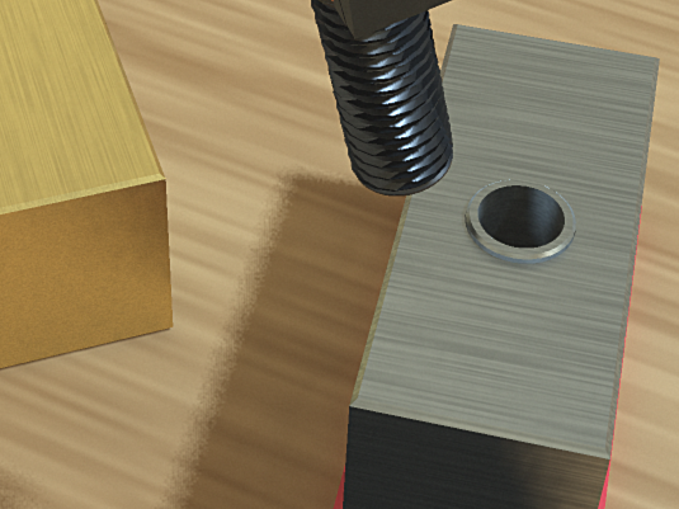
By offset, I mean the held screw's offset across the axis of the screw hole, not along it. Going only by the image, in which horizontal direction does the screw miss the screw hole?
Leftward
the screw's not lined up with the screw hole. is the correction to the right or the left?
to the right
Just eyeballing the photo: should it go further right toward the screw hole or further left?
It should go further right.
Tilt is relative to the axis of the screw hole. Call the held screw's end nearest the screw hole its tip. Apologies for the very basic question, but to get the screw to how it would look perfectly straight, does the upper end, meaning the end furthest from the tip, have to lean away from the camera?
Yes
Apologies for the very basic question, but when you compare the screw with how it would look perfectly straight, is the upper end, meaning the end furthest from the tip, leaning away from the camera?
No
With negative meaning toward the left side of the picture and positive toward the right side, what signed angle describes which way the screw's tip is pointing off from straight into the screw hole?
+11°
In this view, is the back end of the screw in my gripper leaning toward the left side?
Yes
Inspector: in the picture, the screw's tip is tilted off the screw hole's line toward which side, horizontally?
Right
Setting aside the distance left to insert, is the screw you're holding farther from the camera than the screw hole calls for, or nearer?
Nearer
